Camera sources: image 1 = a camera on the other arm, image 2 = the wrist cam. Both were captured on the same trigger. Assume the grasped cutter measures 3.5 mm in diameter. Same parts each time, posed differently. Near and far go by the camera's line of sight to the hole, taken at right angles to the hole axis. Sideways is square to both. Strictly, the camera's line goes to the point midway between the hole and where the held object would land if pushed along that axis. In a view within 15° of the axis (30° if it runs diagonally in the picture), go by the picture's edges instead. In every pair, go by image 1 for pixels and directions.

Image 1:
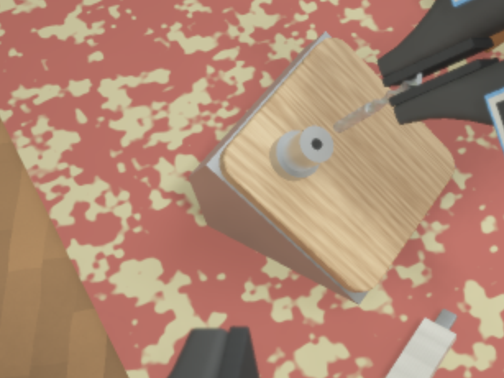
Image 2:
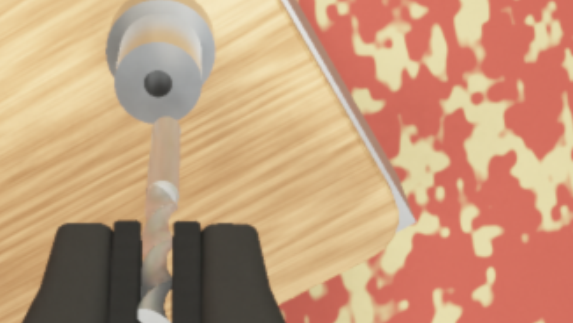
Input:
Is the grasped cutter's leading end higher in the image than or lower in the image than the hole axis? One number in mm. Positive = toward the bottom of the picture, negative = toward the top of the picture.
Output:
-1.1
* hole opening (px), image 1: (316, 144)

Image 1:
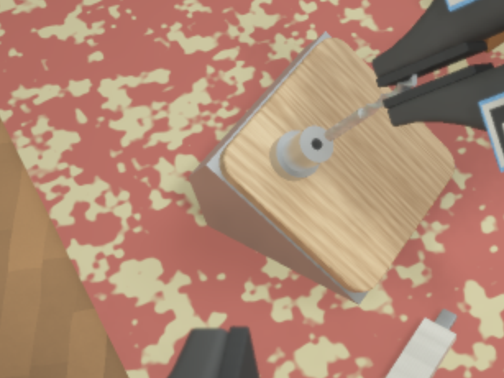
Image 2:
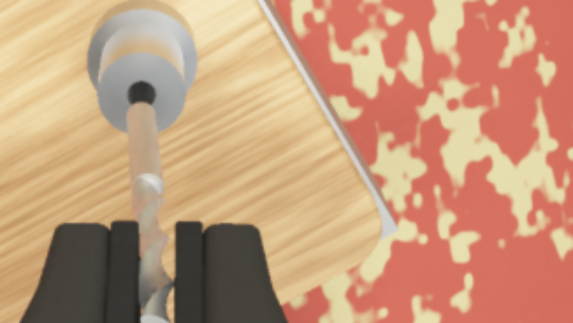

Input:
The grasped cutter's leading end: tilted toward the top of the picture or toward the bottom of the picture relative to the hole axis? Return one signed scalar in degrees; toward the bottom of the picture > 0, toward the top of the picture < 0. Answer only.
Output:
2
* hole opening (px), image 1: (316, 144)

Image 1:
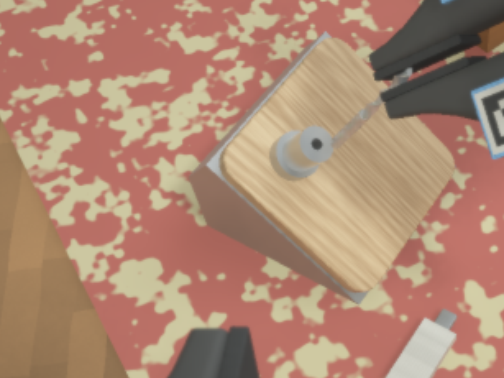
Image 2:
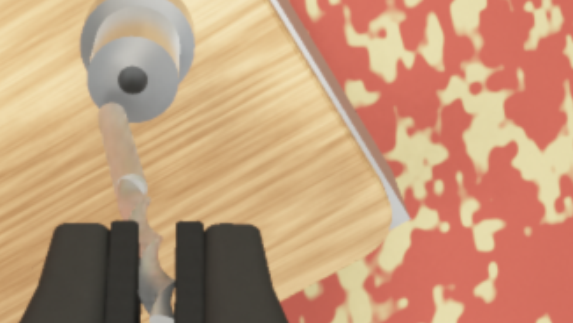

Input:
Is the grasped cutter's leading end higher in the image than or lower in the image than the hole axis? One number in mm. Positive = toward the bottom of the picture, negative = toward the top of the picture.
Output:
2.6

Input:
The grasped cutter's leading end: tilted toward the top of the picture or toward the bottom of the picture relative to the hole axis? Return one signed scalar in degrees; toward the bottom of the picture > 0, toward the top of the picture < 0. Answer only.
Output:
9
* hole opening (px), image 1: (316, 144)

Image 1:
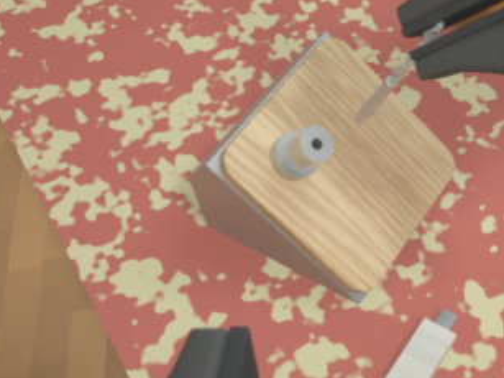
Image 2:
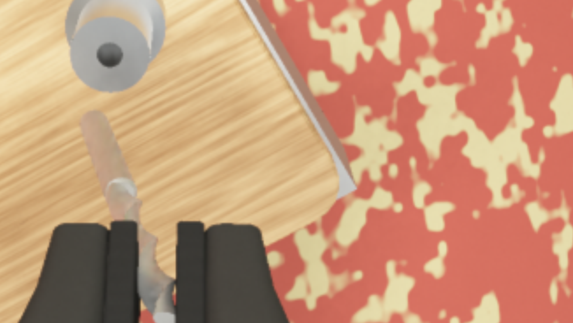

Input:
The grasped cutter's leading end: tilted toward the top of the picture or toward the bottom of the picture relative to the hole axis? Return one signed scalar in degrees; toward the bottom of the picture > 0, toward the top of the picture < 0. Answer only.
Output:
12
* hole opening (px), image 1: (316, 144)

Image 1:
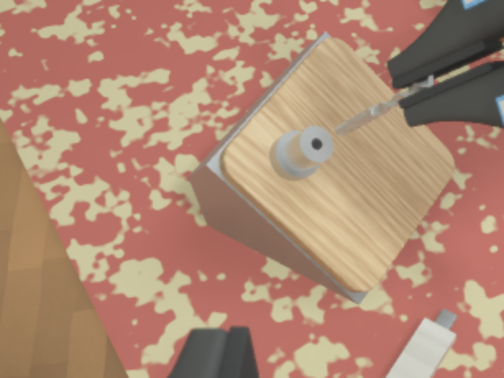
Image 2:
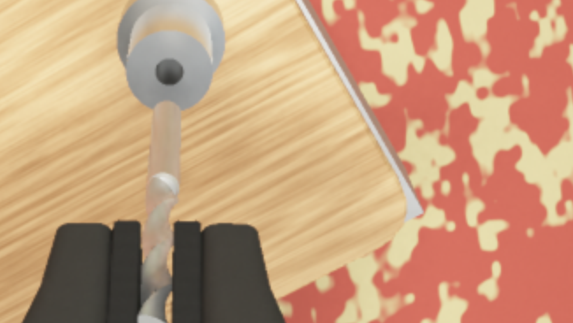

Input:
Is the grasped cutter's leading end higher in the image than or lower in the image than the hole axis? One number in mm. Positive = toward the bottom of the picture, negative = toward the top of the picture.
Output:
0.0

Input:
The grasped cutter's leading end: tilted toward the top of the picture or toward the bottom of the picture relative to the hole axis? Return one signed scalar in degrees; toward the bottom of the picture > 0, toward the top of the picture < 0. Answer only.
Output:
0
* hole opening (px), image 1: (316, 144)
